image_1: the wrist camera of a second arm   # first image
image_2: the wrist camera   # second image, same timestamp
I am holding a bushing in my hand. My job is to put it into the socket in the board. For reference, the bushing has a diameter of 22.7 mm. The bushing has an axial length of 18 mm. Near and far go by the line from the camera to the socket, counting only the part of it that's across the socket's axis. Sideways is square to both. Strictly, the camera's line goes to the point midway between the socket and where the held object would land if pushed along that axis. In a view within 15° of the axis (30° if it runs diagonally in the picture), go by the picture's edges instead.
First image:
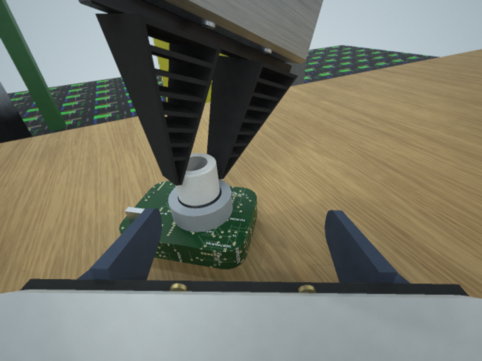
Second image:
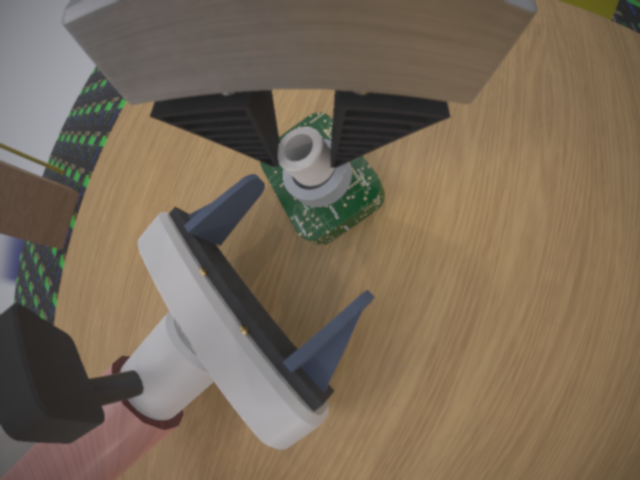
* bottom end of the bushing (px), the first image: (199, 192)
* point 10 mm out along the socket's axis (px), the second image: (304, 158)
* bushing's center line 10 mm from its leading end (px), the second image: (305, 155)
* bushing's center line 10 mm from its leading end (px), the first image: (196, 177)
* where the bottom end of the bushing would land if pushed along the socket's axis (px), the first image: (199, 192)
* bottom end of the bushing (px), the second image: (313, 164)
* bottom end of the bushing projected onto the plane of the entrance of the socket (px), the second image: (314, 165)
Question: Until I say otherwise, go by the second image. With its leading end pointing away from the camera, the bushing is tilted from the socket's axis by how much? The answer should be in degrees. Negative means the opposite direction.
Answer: 0
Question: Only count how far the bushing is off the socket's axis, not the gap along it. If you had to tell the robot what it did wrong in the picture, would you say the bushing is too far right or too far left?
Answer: I'd say it's too far right.
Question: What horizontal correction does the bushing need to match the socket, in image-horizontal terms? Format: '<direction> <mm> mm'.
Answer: left 1.4 mm
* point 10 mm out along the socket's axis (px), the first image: (196, 178)
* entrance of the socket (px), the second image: (312, 167)
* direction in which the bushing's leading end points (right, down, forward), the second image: [0.35, 0.21, 0.91]
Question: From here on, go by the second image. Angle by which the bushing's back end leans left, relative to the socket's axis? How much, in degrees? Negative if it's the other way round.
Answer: 0
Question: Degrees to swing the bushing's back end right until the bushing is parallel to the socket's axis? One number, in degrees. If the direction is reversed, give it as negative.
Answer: 0
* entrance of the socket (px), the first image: (199, 193)
